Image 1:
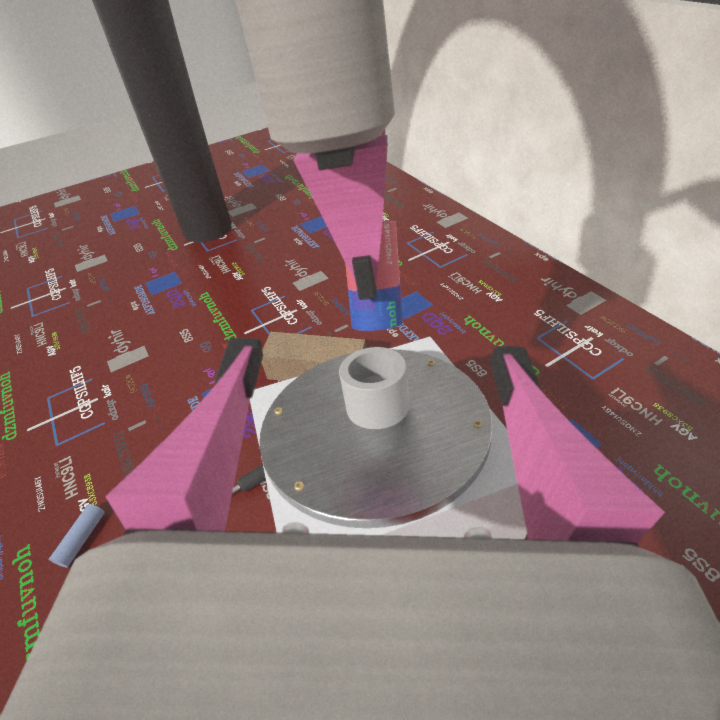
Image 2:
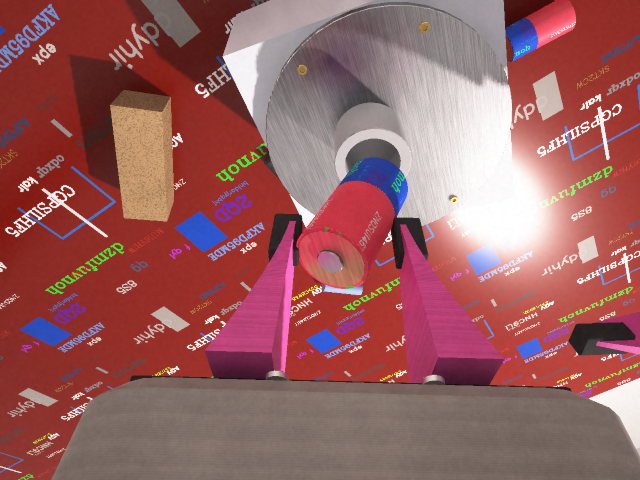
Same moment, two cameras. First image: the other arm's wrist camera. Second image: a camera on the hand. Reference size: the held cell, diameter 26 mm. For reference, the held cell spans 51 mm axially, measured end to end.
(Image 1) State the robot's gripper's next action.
Swing the held cell's tail end 2° left and 22° towards the camera, pivoting on its tip. Move the held cell 5.4 mm left. Then push it straight in.
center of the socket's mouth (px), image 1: (372, 367)
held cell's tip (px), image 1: (377, 325)
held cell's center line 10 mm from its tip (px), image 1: (375, 305)
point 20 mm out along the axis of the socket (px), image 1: (368, 337)
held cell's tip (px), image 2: (377, 185)
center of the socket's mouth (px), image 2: (372, 164)
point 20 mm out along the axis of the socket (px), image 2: (375, 187)
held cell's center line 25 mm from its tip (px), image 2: (357, 218)
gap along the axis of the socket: 26.6 mm
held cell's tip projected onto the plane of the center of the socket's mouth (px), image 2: (373, 153)
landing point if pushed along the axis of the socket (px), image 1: (382, 366)
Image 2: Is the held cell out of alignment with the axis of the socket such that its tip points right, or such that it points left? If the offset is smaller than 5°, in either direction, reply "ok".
right
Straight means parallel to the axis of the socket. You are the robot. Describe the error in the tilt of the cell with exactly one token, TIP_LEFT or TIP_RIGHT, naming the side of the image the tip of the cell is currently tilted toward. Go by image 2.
TIP_RIGHT
